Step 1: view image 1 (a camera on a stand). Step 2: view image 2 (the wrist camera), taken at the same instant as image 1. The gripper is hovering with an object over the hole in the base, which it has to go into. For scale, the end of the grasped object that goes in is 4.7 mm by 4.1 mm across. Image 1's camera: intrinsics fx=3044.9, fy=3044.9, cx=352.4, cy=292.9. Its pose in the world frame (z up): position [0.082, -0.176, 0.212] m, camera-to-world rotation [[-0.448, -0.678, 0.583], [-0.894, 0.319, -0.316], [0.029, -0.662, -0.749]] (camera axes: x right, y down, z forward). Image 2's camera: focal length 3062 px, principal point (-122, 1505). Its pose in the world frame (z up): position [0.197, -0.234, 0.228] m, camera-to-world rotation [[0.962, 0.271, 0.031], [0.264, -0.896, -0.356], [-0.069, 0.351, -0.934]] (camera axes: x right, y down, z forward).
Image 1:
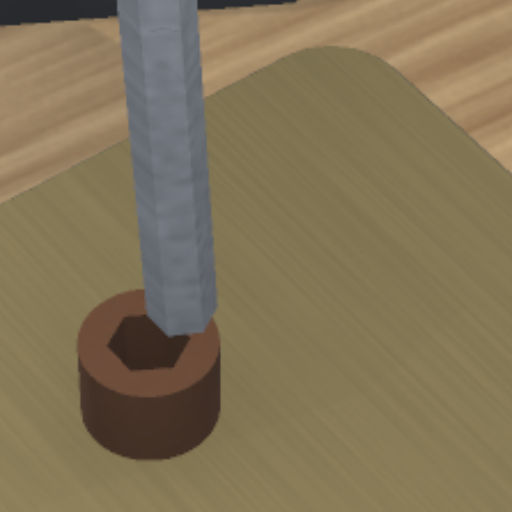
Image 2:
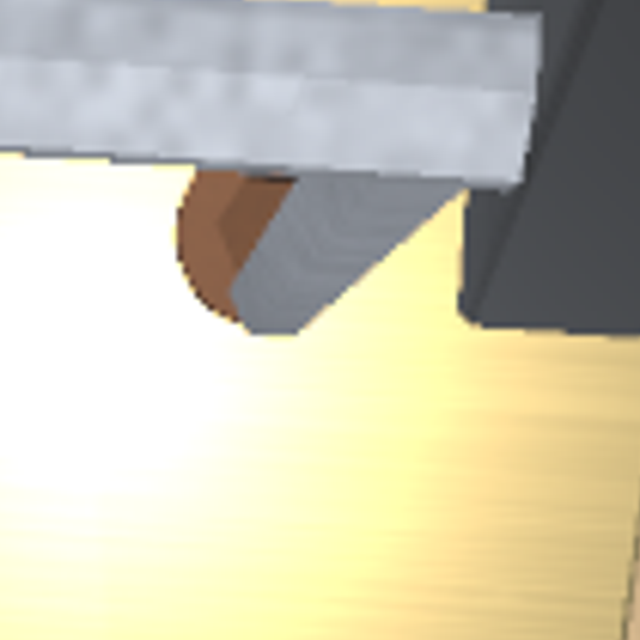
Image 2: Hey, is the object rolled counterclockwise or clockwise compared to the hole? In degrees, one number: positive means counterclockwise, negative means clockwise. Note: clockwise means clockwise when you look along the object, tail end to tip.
0
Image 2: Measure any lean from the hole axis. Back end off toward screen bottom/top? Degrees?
Toward screen top, 3°
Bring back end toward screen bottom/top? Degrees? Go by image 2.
Toward screen bottom, 3°
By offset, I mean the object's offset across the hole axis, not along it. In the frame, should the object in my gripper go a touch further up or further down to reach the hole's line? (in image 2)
up
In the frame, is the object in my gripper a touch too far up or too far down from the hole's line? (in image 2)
down
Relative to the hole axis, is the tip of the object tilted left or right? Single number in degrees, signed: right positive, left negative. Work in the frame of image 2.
0
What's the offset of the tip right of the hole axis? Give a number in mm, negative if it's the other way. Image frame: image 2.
+0.3
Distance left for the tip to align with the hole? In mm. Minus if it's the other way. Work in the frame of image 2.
+0.3
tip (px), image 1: (182, 313)
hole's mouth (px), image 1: (148, 342)
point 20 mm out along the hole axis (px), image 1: (141, 129)
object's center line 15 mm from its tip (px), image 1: (170, 161)
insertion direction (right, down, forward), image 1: [-0.03, 0.66, 0.75]
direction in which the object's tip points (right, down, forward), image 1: [0.01, 0.64, 0.77]
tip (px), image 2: (274, 294)
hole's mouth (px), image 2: (270, 227)
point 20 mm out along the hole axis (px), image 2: (293, 209)
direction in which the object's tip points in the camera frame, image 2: [0.07, -0.31, 0.95]
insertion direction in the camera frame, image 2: [0.07, -0.35, 0.93]
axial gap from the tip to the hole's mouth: 0.2 mm
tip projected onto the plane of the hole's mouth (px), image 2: (274, 294)
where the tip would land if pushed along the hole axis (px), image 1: (182, 315)
